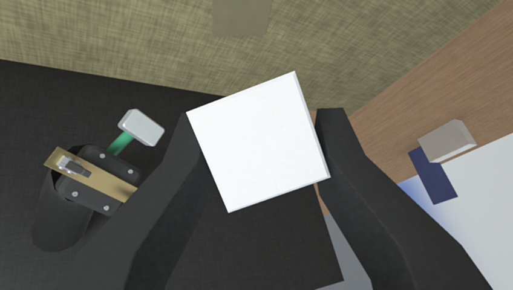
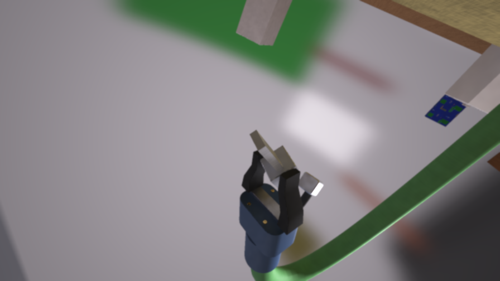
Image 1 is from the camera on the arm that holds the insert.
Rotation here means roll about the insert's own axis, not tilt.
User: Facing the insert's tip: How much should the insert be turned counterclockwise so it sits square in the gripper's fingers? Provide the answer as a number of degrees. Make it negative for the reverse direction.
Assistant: 18
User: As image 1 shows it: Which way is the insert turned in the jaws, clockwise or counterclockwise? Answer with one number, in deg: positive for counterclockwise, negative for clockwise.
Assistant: 18
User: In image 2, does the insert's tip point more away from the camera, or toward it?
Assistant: toward
